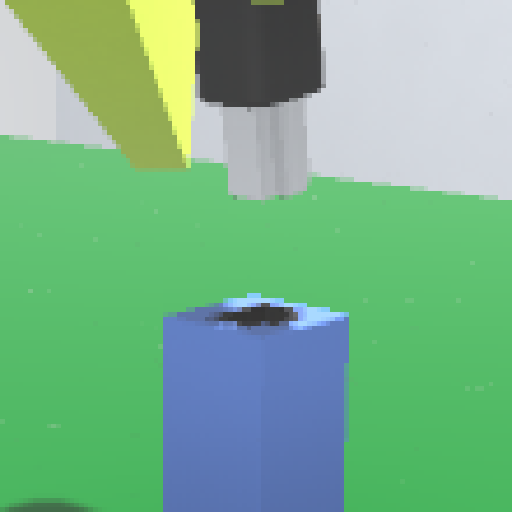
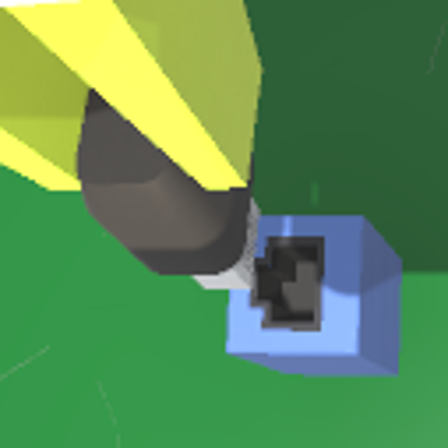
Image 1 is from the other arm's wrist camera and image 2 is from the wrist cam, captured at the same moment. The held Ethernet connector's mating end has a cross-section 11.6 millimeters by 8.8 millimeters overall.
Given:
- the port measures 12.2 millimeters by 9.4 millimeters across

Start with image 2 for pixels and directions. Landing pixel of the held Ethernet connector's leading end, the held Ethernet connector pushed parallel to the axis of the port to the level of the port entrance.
[273, 275]
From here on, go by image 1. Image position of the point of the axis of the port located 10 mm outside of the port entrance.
[258, 253]
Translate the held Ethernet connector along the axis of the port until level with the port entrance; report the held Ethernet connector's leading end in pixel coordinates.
[268, 319]
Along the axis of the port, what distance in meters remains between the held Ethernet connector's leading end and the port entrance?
0.0208 m
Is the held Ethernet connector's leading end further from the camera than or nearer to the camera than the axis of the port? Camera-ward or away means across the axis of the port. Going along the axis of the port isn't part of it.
Nearer
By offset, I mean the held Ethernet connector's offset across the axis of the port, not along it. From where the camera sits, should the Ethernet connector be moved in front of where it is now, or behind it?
behind
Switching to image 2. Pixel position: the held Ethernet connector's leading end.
[233, 249]
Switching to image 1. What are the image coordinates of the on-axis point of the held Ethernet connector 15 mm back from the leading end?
[262, 95]
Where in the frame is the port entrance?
[257, 314]
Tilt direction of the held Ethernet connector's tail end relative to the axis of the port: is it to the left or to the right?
Left
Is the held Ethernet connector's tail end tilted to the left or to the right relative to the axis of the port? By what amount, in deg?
5.4 degrees left
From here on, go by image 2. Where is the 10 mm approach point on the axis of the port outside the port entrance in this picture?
[276, 272]
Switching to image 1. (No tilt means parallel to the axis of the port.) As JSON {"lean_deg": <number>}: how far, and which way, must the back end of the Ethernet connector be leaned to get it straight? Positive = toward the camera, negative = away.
{"lean_deg": -7.1}
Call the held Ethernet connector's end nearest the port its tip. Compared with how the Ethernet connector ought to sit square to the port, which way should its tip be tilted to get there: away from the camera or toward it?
Toward it
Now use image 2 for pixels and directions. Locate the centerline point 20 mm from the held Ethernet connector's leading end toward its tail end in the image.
[185, 193]
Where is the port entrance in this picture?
[293, 283]
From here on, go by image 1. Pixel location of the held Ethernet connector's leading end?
[270, 190]
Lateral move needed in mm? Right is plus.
-1.7 mm
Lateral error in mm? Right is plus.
1.7 mm
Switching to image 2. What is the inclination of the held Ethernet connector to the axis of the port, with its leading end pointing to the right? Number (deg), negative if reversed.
+0.5
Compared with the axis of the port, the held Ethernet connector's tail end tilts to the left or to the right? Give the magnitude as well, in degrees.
0.5 degrees left
